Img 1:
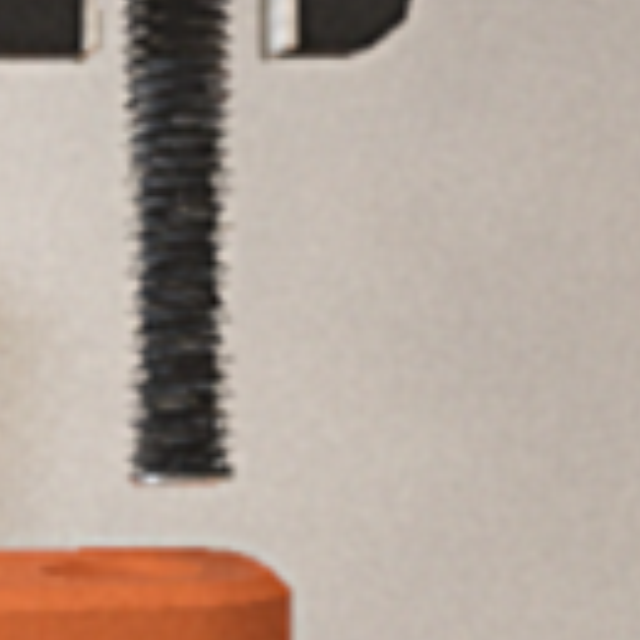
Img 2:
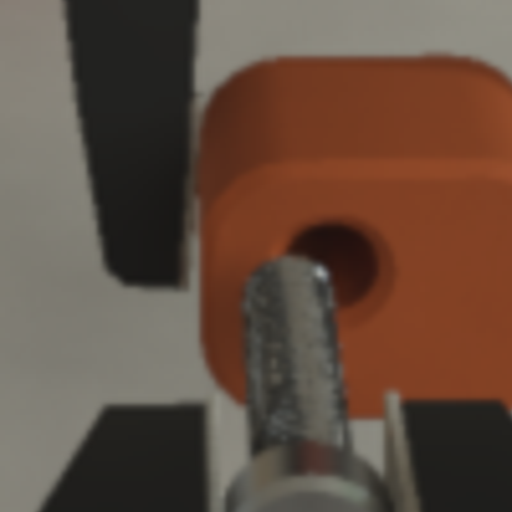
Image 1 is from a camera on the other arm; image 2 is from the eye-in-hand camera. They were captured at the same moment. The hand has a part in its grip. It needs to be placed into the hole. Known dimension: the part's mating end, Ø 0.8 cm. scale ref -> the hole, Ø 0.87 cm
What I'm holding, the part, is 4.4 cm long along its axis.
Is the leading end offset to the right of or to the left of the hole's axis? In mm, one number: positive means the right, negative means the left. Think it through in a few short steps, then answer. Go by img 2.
Leading end at (286,295), hole at (330,273)
Gap along the axis ≈ 6.2 mm
Pushed straight in, it lands at (284,266)
Its miss has a component of 45.7 px to the left
Scale that way ≈ 11.26 px/mm
Offset = 45.7 / 11.26 = 4.1 mm
=> -4.1
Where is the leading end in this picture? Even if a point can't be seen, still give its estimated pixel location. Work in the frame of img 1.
(180,481)
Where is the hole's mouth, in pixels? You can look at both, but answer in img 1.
(120,569)
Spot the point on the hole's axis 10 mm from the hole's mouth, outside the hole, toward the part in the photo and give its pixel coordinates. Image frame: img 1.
(119,427)
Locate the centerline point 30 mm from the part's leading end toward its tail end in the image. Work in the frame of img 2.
(302,464)
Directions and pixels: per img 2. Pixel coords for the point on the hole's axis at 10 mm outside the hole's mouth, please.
(337,321)
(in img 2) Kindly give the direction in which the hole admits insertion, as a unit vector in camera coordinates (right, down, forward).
[-0.01, -0.36, 0.93]
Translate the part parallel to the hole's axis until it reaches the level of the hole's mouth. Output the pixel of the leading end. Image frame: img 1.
(180,568)
